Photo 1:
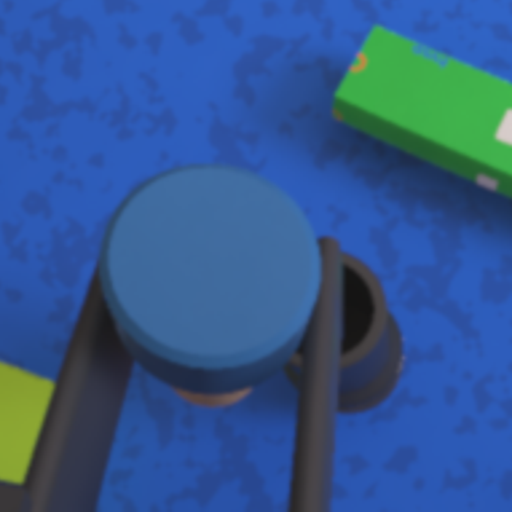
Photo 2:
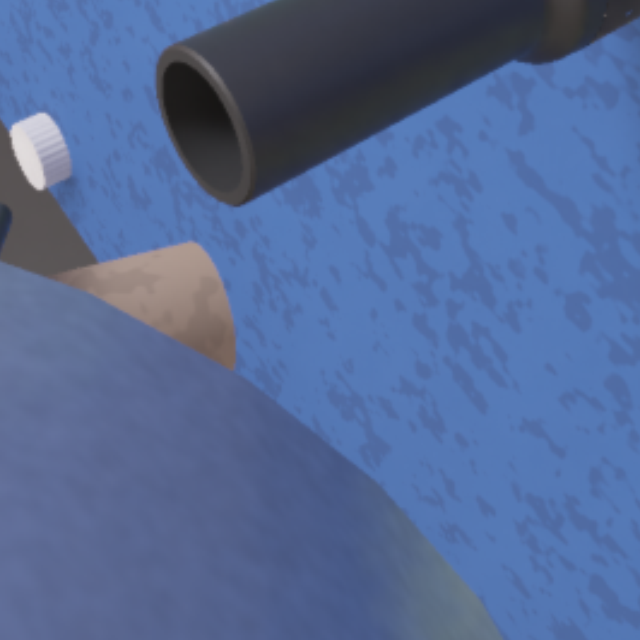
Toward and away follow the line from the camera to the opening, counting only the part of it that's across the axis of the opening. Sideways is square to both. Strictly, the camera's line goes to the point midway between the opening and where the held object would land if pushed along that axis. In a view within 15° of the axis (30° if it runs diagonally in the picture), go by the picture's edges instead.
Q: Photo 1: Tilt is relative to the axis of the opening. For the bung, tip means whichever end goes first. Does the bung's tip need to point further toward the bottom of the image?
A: No
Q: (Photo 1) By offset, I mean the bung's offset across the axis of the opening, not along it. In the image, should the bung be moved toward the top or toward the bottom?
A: Top
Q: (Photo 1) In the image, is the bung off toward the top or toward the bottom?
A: Bottom
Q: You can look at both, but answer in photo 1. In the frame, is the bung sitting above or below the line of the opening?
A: Below
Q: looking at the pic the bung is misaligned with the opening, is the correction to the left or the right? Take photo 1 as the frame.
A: to the right
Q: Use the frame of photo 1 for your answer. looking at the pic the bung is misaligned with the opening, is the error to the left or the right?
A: to the left
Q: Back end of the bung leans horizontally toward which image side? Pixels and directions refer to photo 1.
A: Right
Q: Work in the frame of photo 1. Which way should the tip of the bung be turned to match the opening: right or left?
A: Right
